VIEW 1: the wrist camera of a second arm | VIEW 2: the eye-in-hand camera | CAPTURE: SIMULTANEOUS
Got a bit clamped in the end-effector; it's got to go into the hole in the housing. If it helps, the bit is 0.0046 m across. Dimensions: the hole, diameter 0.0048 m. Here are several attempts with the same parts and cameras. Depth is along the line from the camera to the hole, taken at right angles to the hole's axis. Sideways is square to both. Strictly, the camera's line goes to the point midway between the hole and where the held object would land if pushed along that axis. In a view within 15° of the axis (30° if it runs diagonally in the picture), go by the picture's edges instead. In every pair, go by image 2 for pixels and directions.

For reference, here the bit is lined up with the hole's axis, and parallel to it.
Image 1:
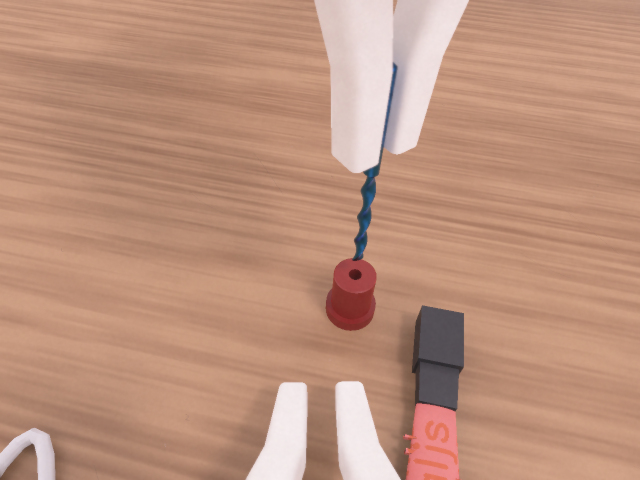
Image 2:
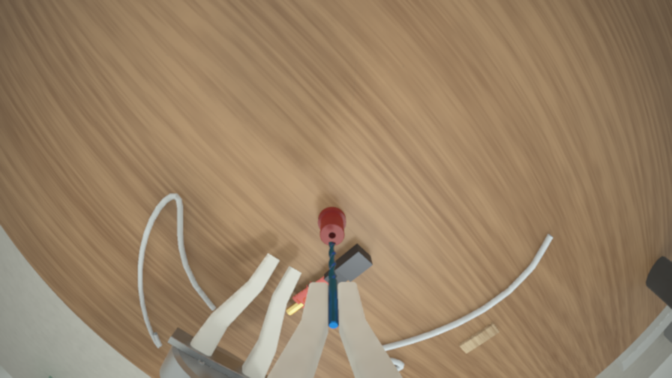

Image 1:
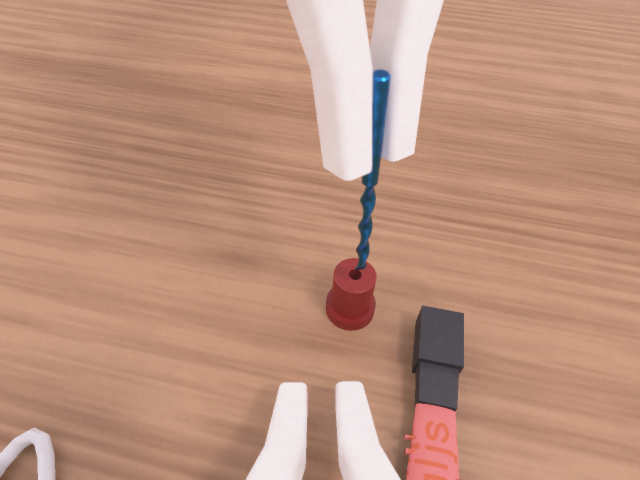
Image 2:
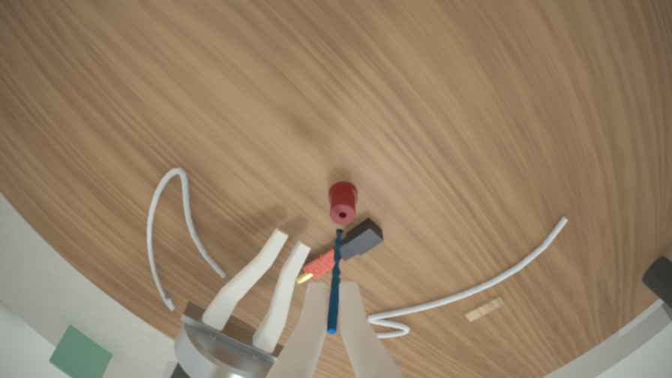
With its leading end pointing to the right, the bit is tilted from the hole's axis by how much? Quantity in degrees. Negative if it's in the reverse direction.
2
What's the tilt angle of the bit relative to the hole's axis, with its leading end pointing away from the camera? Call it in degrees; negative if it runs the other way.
1
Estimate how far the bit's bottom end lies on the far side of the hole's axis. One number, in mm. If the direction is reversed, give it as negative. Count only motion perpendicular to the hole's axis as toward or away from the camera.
4
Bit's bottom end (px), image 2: (339,230)
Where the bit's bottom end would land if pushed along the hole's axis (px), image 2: (340,220)

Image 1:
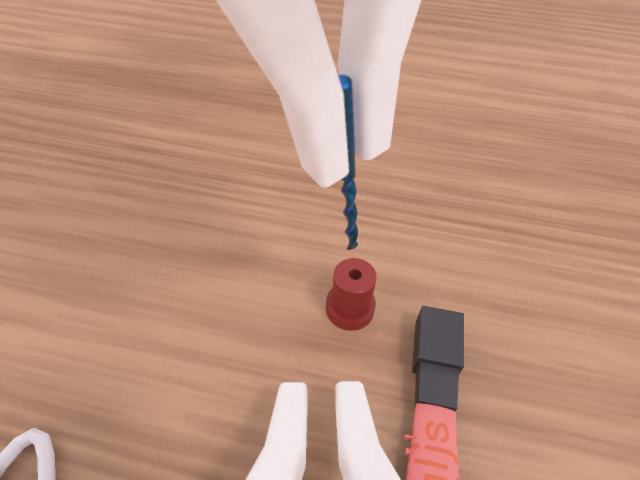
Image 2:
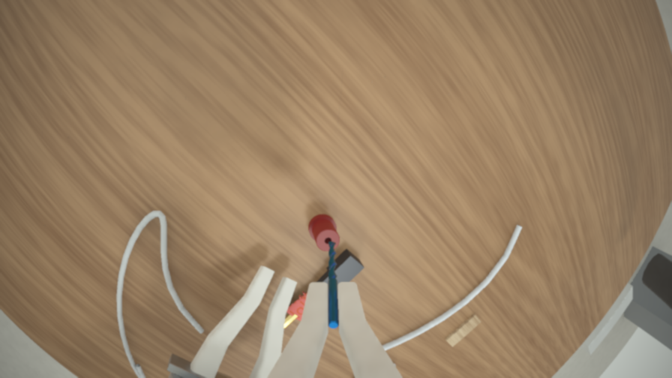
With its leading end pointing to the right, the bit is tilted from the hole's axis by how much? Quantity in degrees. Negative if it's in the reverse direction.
12
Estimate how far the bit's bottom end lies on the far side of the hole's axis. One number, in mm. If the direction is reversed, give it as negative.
-4
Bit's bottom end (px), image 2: (332,242)
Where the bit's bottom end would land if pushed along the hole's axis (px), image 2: (328,235)
